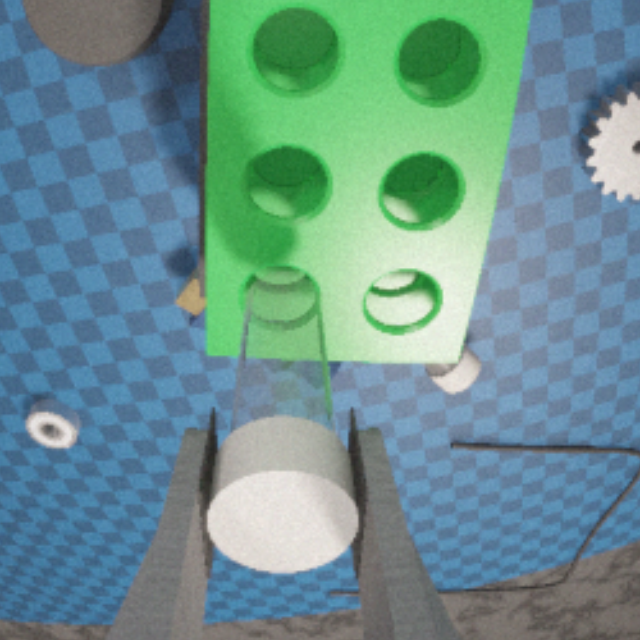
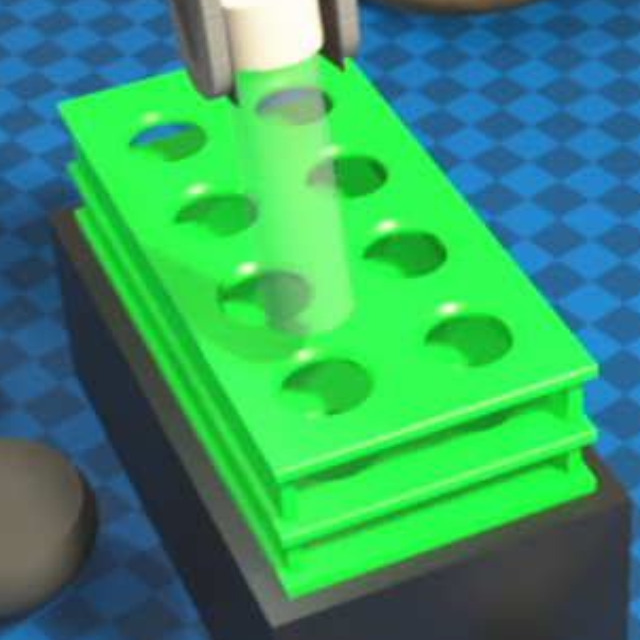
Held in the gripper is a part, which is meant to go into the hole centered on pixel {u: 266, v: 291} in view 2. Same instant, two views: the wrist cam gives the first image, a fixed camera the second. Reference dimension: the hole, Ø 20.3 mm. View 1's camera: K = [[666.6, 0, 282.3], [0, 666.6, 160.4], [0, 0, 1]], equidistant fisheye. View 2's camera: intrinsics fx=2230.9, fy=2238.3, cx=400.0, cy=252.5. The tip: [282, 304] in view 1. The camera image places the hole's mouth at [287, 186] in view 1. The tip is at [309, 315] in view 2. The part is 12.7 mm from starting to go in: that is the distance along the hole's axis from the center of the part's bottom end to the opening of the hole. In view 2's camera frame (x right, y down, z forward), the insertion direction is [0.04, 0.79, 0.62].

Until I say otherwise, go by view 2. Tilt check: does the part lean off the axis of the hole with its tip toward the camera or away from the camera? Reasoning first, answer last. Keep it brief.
If it were straight, the part would be seen about 51° from end-on
It's seen about 59° from end-on
Its back end leans 59 - 51 = 8° away from the camera, so its tip points toward the camera
=> toward
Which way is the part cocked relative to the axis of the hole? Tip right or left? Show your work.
Tip at [309, 315]
50 mm back along its center line: [275, 105]
If it were straight, that would be at [292, 122]
The difference has a component of 15.0 px left
At about 4.96 px/mm, that's 15.0 / 4.96 = 3.0 mm
Its back end leans asin(3.0 / 50) = 3° that way, so its tip points right
=> right
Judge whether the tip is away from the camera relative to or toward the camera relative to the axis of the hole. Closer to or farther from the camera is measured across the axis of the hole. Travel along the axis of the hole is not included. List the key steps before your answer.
View 2: tip at [309, 315], hole at [266, 291]
View 1: tip at [282, 304], hole at [287, 186]
Let g be the gap along the axis, d the offset away from view 2's camera, and s the offset to the right in view 2
s ≈ 8.9 mm
In view 2 it looks -5.9 mm out along the axis: 0.78 g + 0.63 d - 0.01 s = -5.9
In view 1 it looks 29.6 mm out along the axis: 0.44 g - 0.83 d + 0.34 s = 29.6
Solving: g = 12.9 mm, d = -25.2 mm
=> toward
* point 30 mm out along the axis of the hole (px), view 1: [287, 248]
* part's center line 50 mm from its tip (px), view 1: [282, 423]
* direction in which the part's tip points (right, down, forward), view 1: [0.00, -0.24, 0.97]
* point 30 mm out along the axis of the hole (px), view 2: [255, 184]
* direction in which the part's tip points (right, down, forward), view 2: [0.12, 0.86, 0.49]
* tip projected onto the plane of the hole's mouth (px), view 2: [313, 360]
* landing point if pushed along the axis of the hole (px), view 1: [282, 276]
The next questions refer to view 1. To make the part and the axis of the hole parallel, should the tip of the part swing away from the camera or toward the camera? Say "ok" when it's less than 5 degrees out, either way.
toward
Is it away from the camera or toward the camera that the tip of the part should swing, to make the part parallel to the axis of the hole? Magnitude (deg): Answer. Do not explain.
toward, 10 degrees
